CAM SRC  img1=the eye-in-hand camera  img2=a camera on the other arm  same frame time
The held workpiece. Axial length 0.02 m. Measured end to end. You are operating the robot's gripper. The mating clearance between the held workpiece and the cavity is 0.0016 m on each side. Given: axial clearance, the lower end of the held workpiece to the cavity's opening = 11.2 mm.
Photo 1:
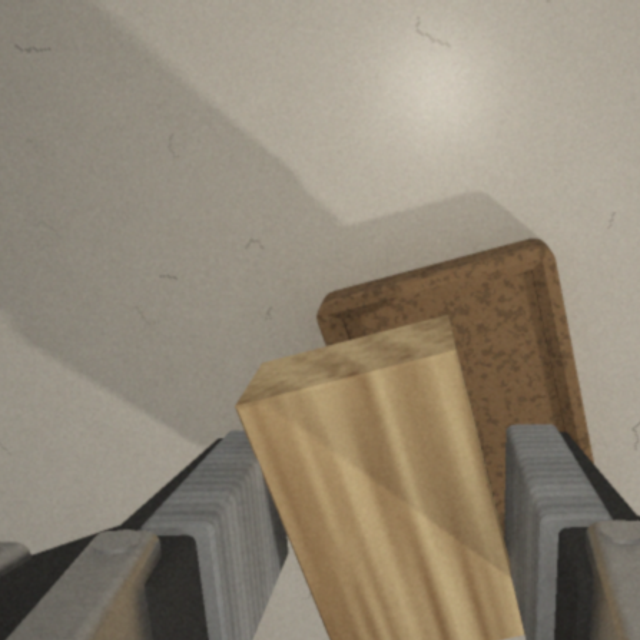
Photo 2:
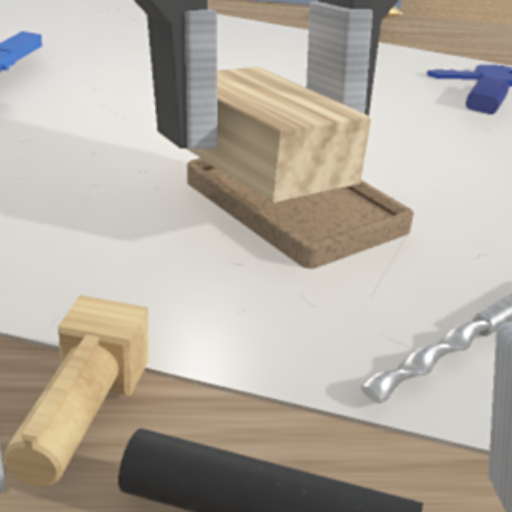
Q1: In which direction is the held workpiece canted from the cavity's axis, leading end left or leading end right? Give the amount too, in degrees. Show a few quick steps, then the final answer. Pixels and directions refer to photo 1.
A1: Leading end at (396,470)
20 mm back along its center line: (394,530)
If it were straight, that would be at (389,537)
The difference has a component of 5.2 px right
At about 6.38 px/mm, that's 5.2 / 6.38 = 0.8 mm
Its rear end leans asin(0.8 / 20) = 2° that way, so its leading end points left
Final answer: left, 2°
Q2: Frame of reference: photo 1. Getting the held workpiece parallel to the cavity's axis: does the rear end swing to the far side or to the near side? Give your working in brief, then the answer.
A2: If it were straight, the held workpiece would be seen about 32° from end-on
It's seen about 28° from end-on
Its rear end leans 32 - 28 = 4° to the near side, so its leading end points to the far side
Final answer: far side
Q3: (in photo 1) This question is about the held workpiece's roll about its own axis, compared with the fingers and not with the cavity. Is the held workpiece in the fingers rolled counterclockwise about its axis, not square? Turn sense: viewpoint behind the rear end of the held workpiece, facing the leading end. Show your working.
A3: Across its leading end, its midline runs from (313,490) to (479,450)
Square in the fingers, that would run from (309,473) to (482,468)
So it's rolled about 13° counterclockwise
Final answer: yes
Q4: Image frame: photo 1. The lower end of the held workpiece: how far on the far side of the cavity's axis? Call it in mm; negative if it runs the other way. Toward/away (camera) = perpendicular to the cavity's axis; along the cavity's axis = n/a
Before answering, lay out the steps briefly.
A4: Photo 1: leading end at (396,470), cavity at (472,429)
Photo 2: leading end at (262,161), cavity at (298,186)
Let g be the gap along the axis, d the offset away from photo 1's camera, and s the offset to the right in photo 1
s ≈ -14.4 mm
In photo 1 it looks 6.1 mm out along the axis: 0.47 g + 0.88 d + 0.1 s = 6.1
In photo 2 it looks 6.0 mm out along the axis: 0.9 g - 0.39 d + 0.2 s = 6.0
Solving: g = 11.0 mm, d = 2.7 mm
Final answer: 2.7
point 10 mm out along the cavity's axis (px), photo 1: (474,455)
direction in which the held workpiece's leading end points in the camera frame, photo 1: [-0.04, -0.39, 0.92]
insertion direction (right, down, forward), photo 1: [0.00, -0.44, 0.90]
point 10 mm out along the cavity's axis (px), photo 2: (301,157)
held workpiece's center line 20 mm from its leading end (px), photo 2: (268,95)
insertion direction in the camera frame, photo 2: [-0.10, 0.81, 0.57]
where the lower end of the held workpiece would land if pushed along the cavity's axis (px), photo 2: (259,194)
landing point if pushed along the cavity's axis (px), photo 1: (399,441)
